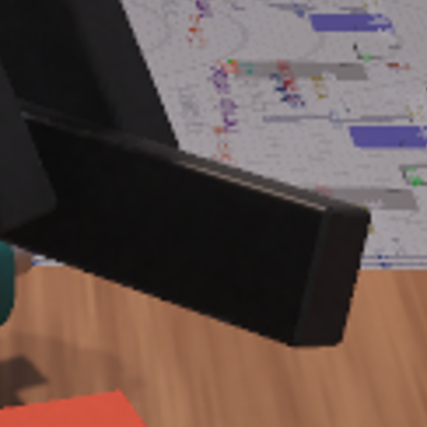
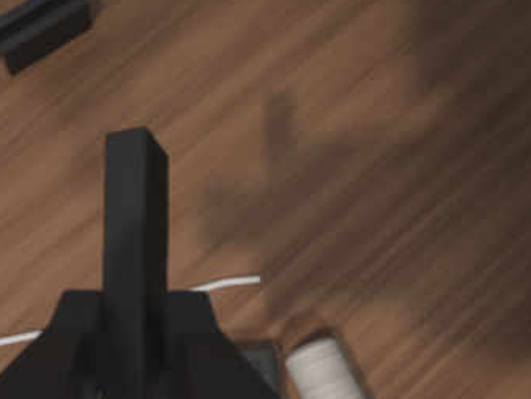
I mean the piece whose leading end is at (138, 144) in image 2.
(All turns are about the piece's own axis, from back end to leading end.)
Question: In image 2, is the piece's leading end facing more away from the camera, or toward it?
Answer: Away
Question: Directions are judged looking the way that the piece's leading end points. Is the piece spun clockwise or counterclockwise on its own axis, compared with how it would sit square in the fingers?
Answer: Counterclockwise
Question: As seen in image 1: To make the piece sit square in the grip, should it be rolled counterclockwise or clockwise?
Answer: Counterclockwise
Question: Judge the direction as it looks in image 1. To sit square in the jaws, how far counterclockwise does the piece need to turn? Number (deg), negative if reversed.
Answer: +20
